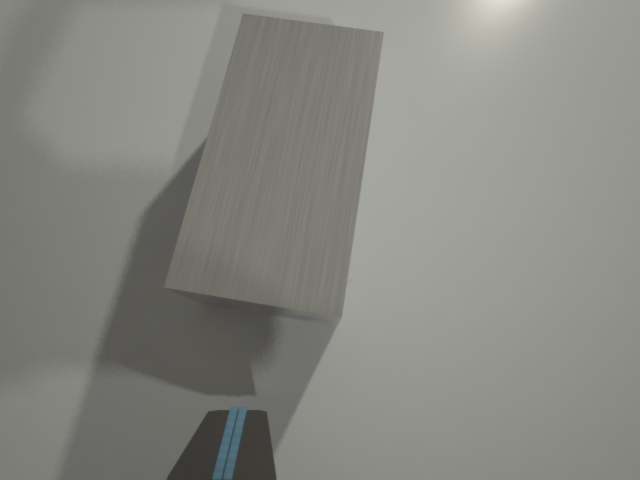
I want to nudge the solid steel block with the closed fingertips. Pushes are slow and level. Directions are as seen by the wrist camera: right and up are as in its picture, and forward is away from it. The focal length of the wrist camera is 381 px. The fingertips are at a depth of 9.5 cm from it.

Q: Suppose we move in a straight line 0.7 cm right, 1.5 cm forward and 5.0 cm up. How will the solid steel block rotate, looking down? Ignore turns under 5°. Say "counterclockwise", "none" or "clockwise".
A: none

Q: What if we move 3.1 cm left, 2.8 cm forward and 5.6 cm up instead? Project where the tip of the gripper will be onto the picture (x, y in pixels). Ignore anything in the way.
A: (162, 211)
